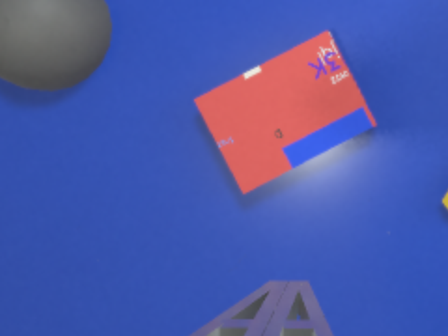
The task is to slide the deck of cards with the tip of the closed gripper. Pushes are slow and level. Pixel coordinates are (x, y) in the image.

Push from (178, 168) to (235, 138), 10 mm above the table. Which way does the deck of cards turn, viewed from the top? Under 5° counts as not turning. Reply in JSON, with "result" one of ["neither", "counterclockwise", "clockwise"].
{"result": "neither"}
